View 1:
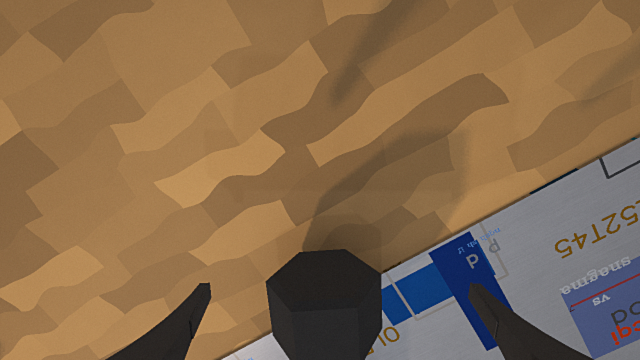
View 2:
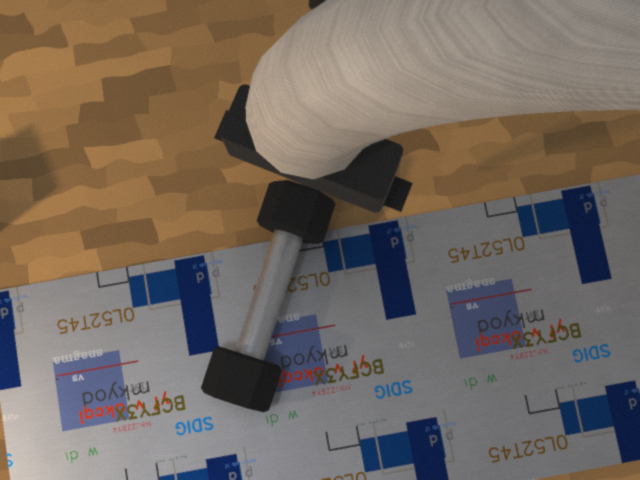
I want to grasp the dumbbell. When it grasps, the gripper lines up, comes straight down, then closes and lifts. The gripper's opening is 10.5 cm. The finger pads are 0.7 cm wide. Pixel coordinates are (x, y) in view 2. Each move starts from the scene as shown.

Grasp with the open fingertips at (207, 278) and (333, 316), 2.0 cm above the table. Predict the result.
It's held firmly, and lifts cleanly.

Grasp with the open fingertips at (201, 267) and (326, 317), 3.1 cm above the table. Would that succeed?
No.

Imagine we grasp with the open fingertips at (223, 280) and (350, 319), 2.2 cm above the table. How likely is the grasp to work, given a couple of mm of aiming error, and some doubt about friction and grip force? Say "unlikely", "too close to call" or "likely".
likely
